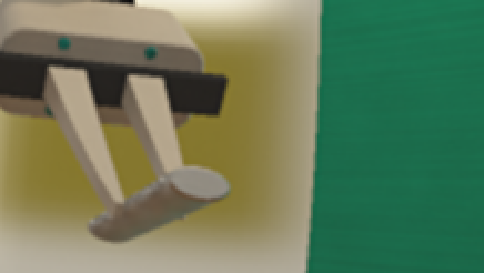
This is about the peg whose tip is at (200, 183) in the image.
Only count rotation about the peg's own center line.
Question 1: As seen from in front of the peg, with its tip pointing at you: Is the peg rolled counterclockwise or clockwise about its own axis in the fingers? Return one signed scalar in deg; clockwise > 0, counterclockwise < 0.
7
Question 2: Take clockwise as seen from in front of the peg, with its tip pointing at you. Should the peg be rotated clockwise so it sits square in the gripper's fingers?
No
